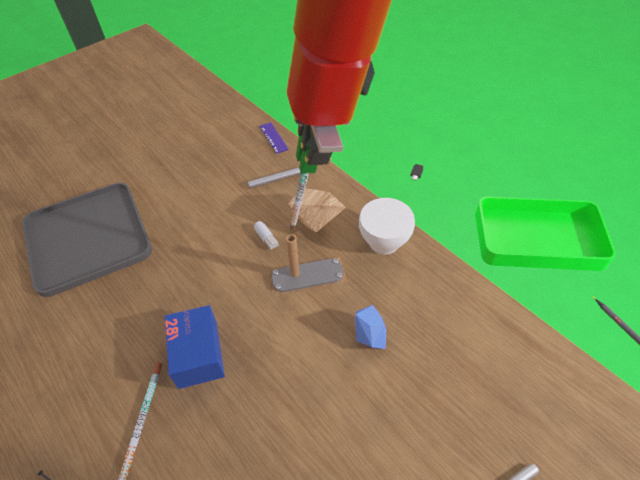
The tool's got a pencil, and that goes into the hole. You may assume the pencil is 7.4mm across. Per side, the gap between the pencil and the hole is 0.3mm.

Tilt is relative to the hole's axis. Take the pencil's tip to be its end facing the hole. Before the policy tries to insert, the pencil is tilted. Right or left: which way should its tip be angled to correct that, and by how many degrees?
Right, 11 degrees
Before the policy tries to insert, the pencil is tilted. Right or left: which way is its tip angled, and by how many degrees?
Left, 11 degrees
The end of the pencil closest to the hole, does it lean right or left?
It leans left.
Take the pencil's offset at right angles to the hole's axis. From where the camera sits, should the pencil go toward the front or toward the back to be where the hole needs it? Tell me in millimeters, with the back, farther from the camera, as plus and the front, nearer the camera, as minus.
-2.2 mm
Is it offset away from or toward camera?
Away
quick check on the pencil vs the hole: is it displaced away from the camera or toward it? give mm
away from the camera, 2.2 mm
